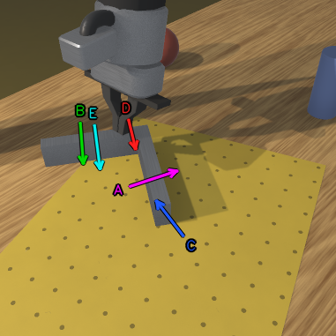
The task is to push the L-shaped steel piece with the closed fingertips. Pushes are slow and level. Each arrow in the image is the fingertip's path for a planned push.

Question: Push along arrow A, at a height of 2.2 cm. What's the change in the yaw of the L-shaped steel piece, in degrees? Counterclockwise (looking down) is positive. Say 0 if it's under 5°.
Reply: 28
